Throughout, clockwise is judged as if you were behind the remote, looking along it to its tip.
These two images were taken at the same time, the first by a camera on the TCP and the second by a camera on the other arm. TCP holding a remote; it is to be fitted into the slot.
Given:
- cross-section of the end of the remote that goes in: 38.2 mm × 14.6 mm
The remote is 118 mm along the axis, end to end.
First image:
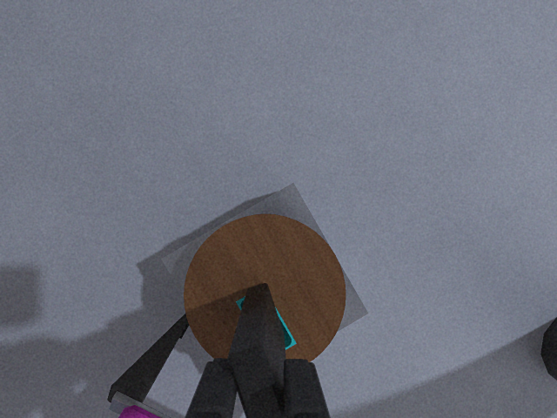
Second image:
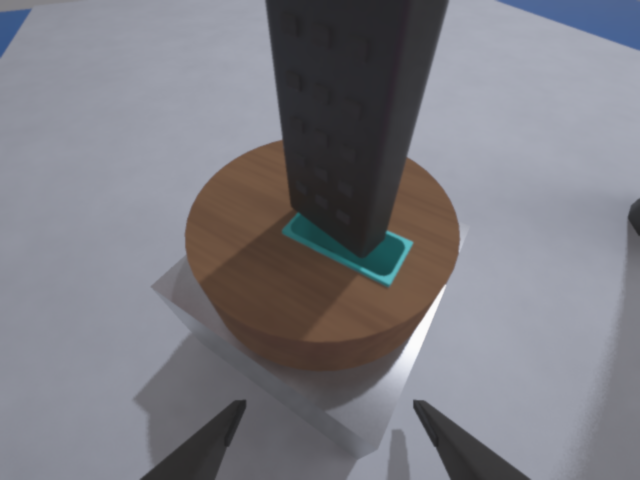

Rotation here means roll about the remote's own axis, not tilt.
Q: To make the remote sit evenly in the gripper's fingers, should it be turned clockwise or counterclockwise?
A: Clockwise
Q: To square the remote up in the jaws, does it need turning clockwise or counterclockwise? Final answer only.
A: Clockwise
